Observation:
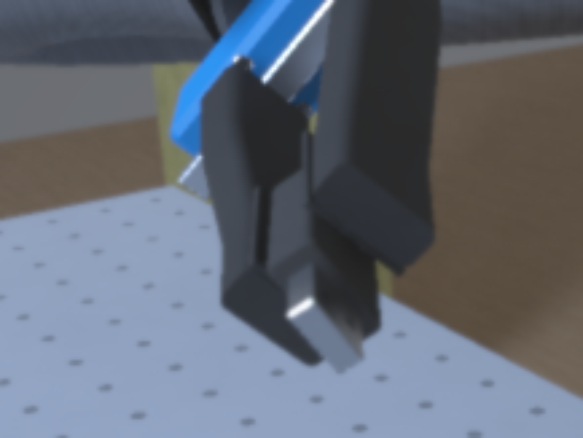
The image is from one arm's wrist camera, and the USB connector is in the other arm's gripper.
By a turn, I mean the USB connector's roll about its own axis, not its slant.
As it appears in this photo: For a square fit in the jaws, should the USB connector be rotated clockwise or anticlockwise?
Anticlockwise
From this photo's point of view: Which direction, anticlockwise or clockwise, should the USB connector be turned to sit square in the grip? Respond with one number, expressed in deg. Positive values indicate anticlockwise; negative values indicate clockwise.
14
